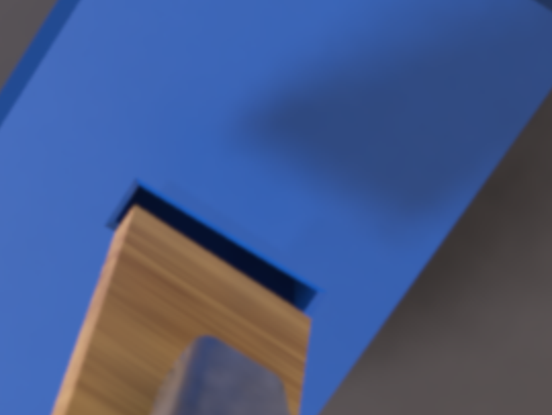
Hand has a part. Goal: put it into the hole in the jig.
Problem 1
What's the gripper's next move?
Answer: Tilt the part's back end 3° to the right and 2° nearer to the camera, pivoting on its tip. Shift the part 3 mm further from the camera. Then slide it straight in.
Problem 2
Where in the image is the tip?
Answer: (213, 275)
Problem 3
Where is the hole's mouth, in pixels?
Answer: (216, 259)
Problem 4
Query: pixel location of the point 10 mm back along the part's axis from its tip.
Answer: (201, 327)
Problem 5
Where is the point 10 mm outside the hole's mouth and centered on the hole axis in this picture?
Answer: (211, 304)
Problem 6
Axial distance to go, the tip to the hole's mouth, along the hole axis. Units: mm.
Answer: 10 mm
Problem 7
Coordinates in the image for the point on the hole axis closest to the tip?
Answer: (210, 304)
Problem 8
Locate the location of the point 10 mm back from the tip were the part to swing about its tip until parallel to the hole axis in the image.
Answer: (207, 324)
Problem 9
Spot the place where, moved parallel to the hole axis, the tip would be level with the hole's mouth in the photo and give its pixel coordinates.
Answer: (219, 230)
